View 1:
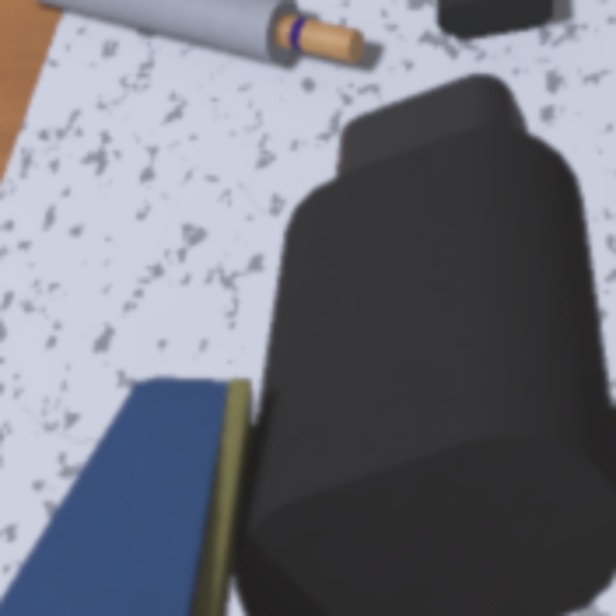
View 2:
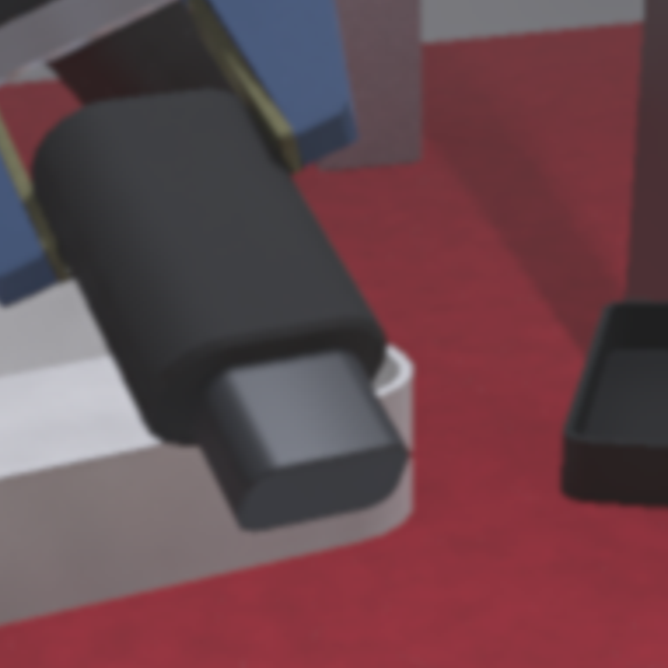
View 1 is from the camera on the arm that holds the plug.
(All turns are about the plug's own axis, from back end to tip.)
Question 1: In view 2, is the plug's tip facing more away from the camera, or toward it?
toward

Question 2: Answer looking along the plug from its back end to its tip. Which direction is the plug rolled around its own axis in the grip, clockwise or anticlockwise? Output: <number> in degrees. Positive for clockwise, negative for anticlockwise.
-25

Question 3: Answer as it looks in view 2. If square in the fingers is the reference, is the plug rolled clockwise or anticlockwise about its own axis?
clockwise

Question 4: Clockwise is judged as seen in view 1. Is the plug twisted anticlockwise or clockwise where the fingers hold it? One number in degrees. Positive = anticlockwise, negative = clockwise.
25
